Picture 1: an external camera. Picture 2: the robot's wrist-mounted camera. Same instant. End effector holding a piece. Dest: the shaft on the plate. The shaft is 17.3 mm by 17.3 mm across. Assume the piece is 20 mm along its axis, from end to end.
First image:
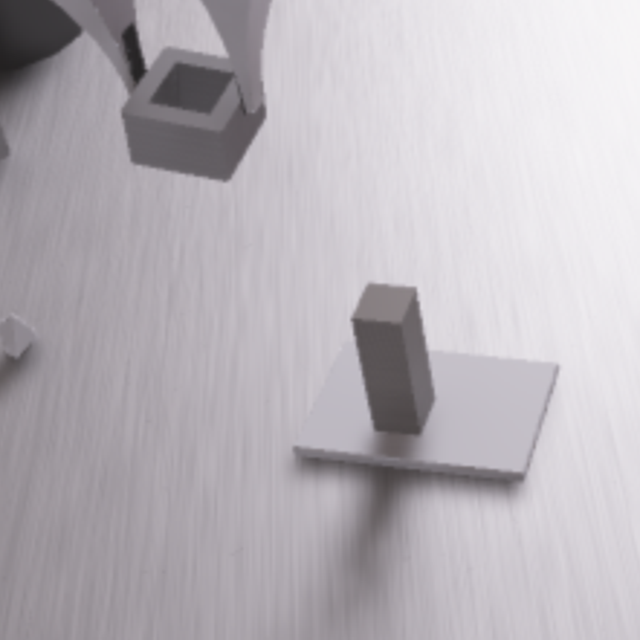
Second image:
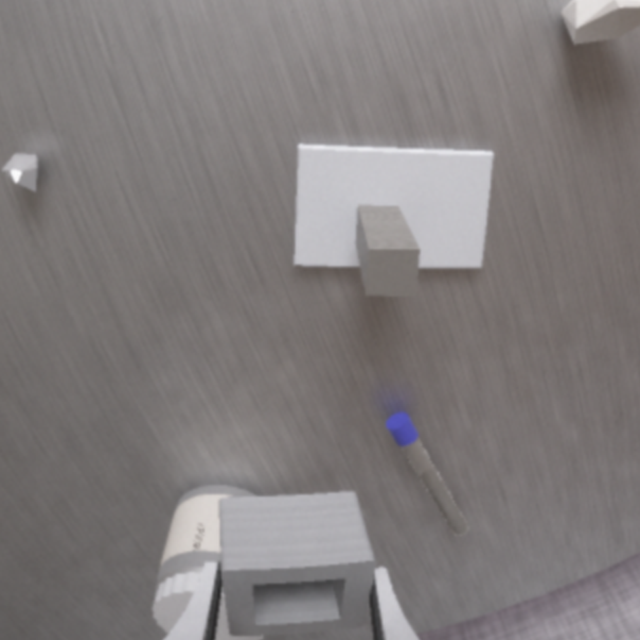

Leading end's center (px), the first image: (200, 139)
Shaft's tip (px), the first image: (384, 302)
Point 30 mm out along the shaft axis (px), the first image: (371, 233)
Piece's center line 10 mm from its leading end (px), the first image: (196, 113)
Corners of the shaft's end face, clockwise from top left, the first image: (367, 282), (416, 287), (400, 323), (350, 318)
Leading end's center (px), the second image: (287, 533)
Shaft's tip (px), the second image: (392, 272)
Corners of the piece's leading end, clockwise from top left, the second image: (218, 496), (356, 489), (347, 562), (225, 569)
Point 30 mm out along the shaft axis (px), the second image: (405, 311)
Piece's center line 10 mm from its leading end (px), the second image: (292, 567)
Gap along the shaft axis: 89 mm
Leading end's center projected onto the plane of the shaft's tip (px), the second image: (295, 349)
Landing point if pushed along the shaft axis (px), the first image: (257, 359)
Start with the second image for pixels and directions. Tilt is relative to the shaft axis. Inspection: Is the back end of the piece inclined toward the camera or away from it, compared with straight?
The back end is inclined 6° away from the camera.
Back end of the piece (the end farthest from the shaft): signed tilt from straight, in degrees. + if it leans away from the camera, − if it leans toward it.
6°
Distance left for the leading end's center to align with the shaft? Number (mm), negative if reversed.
-36
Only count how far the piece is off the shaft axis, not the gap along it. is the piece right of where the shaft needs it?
no
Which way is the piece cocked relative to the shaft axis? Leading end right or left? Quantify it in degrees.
7° left
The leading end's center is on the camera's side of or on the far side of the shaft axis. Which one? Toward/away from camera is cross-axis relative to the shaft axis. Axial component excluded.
Far side
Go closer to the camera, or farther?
Closer.
